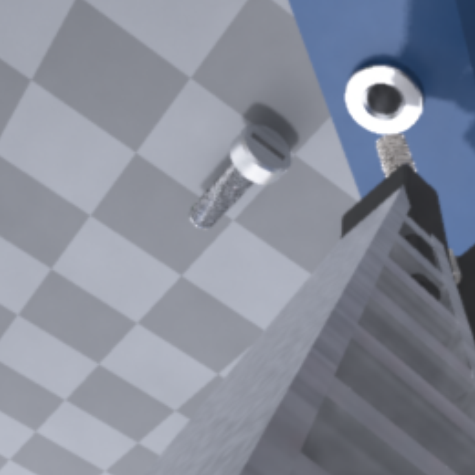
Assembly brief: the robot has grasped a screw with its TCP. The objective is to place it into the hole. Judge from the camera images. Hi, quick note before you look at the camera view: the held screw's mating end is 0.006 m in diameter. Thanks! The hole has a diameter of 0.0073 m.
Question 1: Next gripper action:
Swing the screw's rear end 30.9° left and 16.5° toward the camera, pivoting on its leading end. Move the screw 4.0 mm left and 0.7 mm toward the camera. Then guide it straight in.

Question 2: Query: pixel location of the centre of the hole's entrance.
(382, 101)

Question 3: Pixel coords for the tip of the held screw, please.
(390, 140)

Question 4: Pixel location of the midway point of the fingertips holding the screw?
(429, 243)

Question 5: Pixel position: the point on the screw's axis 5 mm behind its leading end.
(397, 162)

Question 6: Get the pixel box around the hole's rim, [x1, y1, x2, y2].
[365, 86, 400, 117]

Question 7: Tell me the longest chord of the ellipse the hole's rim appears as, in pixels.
36 px

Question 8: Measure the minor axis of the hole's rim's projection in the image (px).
30 px

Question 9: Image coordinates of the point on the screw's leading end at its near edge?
(395, 131)

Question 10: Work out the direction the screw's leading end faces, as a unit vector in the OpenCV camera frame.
[-0.25, -0.84, 0.48]

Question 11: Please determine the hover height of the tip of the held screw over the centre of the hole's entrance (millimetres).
10.9 mm

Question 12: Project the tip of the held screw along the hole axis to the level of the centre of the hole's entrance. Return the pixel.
(400, 111)
